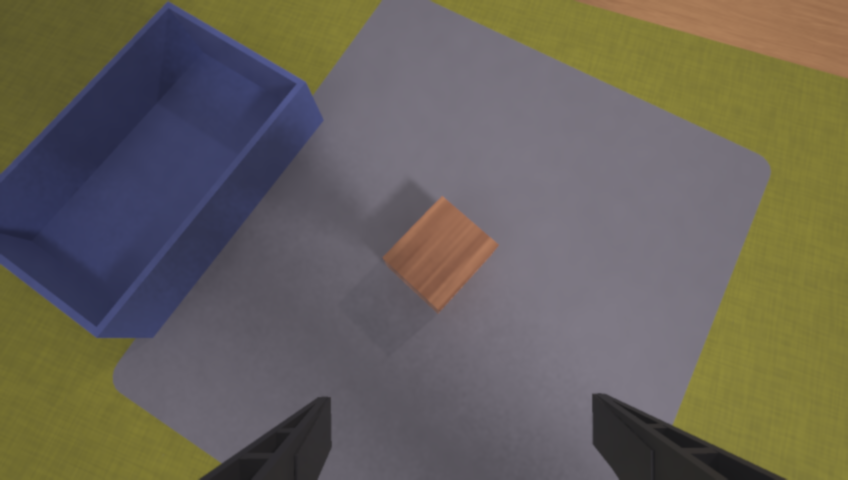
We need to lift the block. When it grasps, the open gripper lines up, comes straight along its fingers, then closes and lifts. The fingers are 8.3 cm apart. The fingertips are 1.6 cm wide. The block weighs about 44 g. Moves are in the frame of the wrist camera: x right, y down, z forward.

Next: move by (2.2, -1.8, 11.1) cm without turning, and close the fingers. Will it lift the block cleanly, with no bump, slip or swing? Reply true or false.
false

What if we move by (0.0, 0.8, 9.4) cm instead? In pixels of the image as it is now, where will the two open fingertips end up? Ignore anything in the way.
(371, 358) and (519, 356)

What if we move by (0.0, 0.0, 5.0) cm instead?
(358, 370) and (544, 367)

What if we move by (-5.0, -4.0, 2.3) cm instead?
(212, 287) and (432, 284)

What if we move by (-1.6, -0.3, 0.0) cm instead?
(280, 413) and (540, 410)
